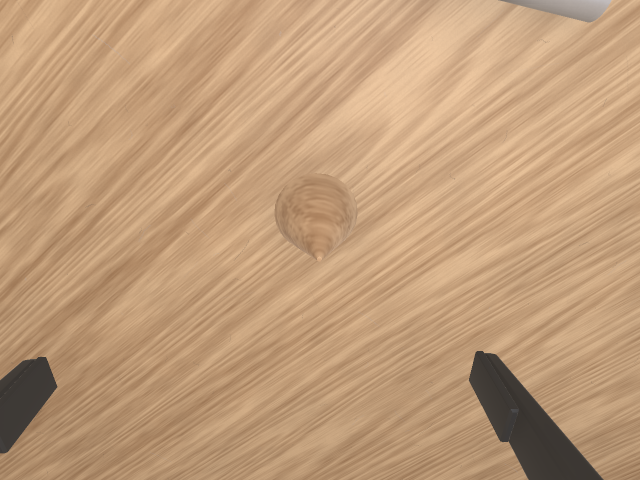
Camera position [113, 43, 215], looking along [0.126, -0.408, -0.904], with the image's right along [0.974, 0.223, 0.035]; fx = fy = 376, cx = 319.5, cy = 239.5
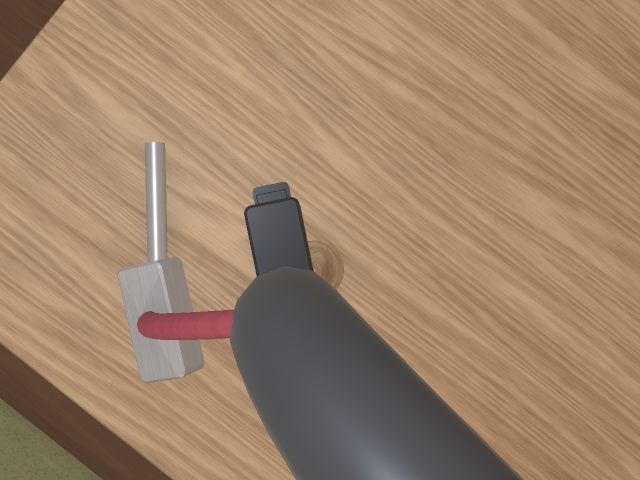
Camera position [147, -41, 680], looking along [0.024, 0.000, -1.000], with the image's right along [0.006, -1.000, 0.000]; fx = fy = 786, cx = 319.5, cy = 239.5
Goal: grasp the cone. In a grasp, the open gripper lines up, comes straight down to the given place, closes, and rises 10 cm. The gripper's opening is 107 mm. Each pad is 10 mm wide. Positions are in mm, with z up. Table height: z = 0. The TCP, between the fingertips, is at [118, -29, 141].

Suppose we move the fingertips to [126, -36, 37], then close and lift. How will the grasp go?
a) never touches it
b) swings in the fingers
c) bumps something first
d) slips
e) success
e
